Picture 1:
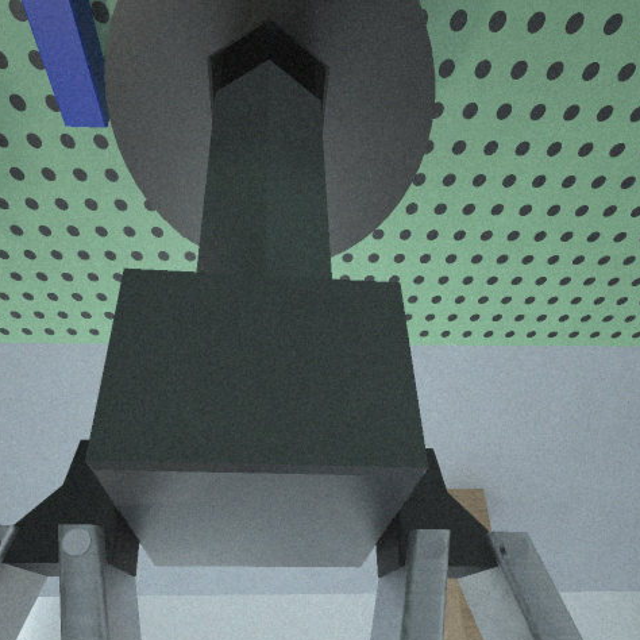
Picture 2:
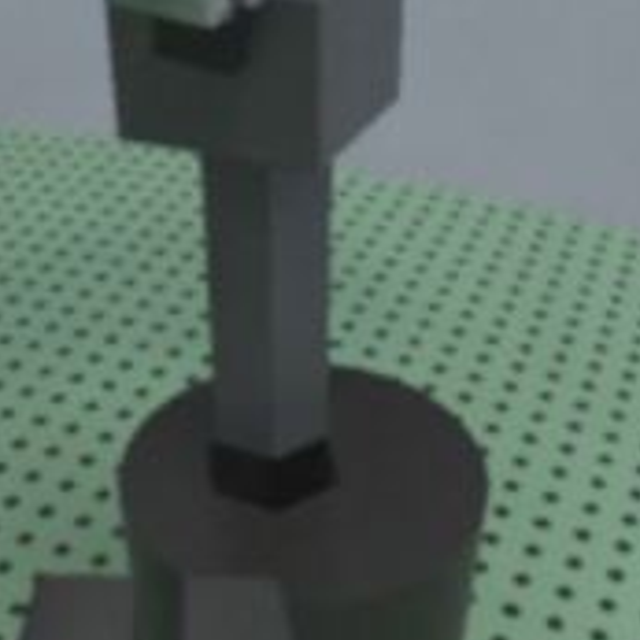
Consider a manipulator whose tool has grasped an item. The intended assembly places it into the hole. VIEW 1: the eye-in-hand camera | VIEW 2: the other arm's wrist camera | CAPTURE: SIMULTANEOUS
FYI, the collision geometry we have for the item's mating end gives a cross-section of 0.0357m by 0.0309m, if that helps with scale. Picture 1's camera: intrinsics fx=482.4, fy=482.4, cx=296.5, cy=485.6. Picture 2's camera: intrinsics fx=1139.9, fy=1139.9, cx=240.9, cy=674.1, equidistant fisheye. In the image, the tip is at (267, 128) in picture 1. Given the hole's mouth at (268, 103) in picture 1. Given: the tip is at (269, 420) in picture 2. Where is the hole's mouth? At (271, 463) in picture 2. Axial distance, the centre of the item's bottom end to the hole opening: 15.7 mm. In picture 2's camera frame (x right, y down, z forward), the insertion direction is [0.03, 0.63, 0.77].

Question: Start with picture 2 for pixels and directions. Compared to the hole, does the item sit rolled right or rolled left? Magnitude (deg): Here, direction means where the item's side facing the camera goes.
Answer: 0°

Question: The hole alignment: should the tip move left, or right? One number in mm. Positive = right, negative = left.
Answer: +1

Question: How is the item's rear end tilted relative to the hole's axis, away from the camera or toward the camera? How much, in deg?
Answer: 0°
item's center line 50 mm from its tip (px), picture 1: (265, 236)
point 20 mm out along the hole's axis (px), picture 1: (267, 138)
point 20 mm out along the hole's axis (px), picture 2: (270, 409)
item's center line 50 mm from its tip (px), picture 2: (266, 270)
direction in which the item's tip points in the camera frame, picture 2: [0.03, 0.63, 0.77]
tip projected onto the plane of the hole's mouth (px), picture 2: (269, 462)
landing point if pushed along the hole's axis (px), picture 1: (268, 100)
